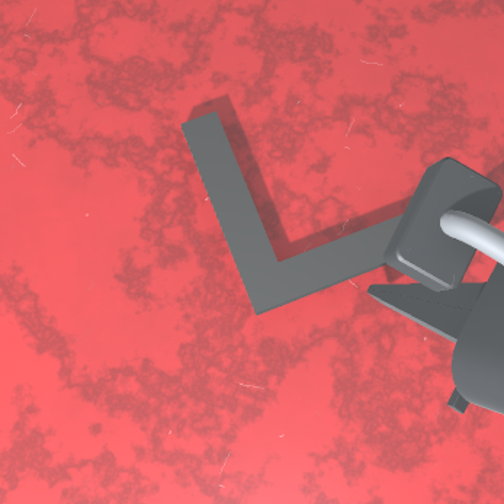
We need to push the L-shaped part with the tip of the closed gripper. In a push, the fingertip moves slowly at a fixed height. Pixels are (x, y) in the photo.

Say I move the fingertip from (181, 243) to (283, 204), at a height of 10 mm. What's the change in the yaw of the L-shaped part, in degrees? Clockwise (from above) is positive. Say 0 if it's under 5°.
13
